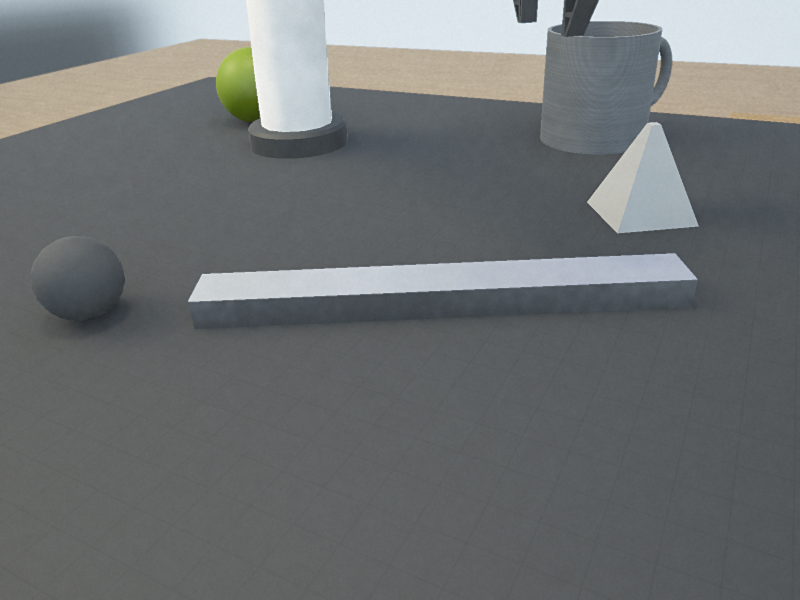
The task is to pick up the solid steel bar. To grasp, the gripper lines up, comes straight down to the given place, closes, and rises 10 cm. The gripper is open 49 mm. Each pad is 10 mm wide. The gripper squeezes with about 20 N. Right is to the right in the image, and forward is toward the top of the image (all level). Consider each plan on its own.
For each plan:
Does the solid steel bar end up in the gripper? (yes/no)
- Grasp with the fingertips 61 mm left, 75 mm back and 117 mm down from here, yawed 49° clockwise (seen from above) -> no
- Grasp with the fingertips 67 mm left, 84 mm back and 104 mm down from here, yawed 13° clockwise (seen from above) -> no
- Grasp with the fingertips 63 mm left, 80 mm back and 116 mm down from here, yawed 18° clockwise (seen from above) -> yes
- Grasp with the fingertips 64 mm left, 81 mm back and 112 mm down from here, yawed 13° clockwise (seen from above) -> yes
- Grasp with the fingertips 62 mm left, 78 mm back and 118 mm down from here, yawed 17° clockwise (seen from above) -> yes
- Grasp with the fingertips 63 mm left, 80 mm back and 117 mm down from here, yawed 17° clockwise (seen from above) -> yes
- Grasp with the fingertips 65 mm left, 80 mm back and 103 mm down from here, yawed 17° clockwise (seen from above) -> no
